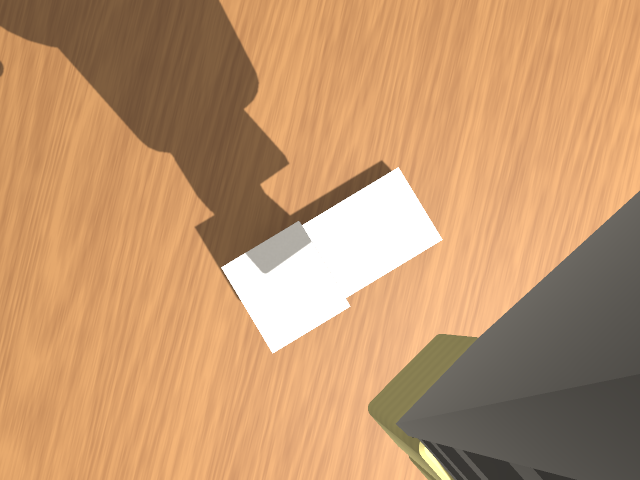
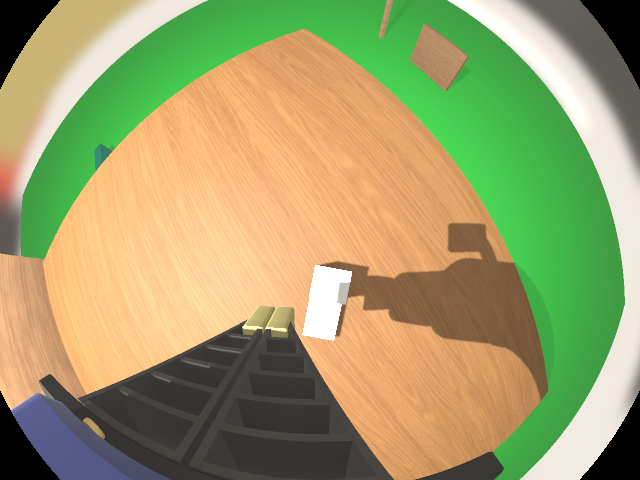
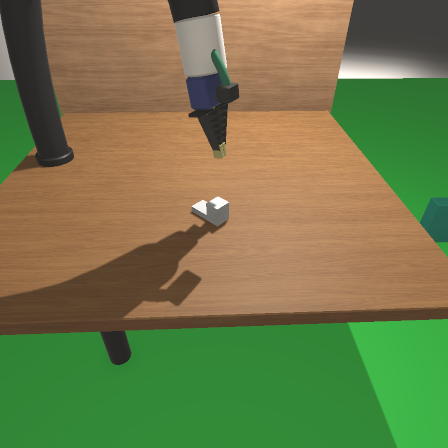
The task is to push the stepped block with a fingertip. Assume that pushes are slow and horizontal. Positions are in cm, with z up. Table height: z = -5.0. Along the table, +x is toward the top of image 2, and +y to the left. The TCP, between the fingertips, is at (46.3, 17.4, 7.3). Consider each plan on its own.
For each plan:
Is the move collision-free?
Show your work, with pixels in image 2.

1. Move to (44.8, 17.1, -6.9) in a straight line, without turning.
Path of the gripper's tip: (276, 322) to (303, 304)
Height above the table: 12.3 cm to -1.9 cm
After 10.9 cm, a finger hits the stepped block at (306, 314).
Answer: No.

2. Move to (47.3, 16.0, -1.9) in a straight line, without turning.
Path of the gripper's tip: (276, 322) to (311, 288)
Height above the table: 12.3 cm to 3.1 cm
After 8.2 cm, a finger hits the stepped block at (318, 299).
Answer: No.

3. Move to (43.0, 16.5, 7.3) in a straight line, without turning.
Path of the gripper's tip: (276, 322) to (295, 377)
Height above the table: 12.3 cm to 12.3 cm
Nothing is in the way.
Answer: Yes.

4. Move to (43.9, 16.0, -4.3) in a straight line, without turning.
Path of the gripper's tip: (276, 322) to (311, 317)
Height above the table: 12.3 cm to 0.7 cm
After 11.3 cm, a finger hits the stepped block at (312, 325).
Answer: No.
